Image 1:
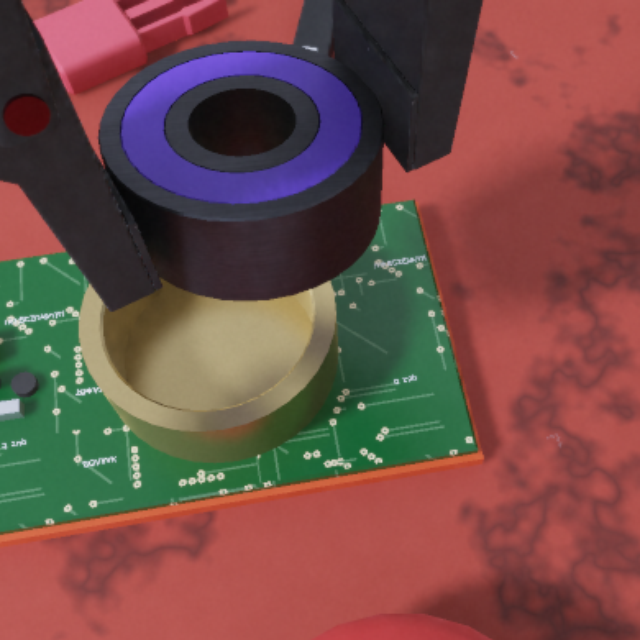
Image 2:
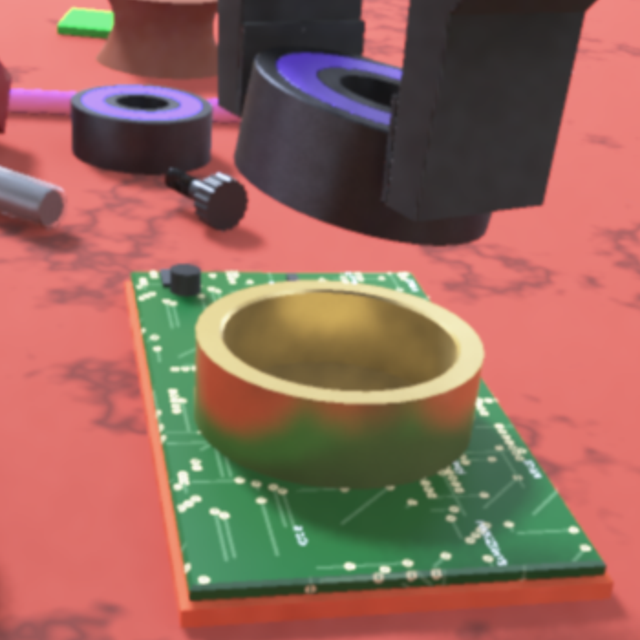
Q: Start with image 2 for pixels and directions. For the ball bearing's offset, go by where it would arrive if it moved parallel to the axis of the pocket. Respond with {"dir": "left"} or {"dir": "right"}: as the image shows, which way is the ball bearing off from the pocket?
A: {"dir": "right"}

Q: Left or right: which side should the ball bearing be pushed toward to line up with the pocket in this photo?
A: left

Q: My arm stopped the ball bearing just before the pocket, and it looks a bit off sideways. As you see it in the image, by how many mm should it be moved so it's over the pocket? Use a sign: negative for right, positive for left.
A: +1.3 mm

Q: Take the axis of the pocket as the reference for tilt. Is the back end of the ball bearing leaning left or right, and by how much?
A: Right, 10°

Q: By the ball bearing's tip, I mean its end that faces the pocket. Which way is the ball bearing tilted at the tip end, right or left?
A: Left

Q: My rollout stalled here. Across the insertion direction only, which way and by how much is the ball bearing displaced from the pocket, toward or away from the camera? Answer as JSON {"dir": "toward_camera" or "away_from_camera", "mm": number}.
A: {"dir": "toward_camera", "mm": 13.8}
